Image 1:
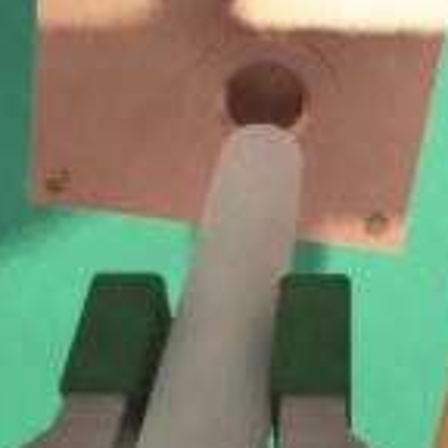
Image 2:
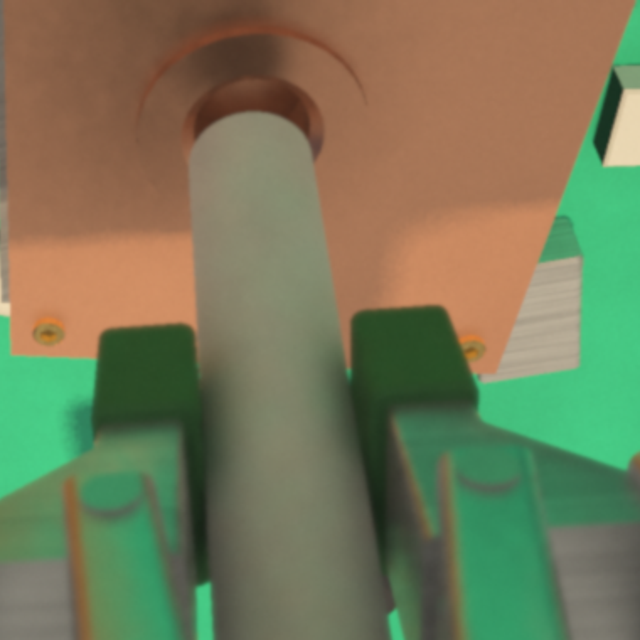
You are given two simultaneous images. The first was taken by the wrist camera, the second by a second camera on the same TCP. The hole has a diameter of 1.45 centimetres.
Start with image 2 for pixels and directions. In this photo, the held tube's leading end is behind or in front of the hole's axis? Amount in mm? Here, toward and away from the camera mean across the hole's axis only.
In front, 4.1 mm

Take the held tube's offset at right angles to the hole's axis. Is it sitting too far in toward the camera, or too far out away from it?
Too far in toward the camera

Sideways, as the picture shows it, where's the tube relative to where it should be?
Too far left

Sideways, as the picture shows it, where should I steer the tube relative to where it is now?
Further right
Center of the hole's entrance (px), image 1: [263, 105]
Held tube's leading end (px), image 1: [261, 160]
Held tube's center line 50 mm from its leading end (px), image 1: [211, 411]
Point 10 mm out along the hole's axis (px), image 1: [256, 135]
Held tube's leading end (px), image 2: [250, 164]
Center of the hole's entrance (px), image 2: [252, 137]
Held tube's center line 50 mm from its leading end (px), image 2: [287, 505]
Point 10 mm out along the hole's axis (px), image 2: [258, 187]
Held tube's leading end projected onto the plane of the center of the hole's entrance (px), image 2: [244, 110]
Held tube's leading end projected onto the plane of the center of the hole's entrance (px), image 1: [268, 125]

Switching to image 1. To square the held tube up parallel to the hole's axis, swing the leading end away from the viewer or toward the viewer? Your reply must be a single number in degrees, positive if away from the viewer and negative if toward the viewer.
0

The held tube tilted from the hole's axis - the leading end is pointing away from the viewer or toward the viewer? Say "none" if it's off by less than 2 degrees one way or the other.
none

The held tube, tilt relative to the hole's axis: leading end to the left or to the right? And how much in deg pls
0 degrees
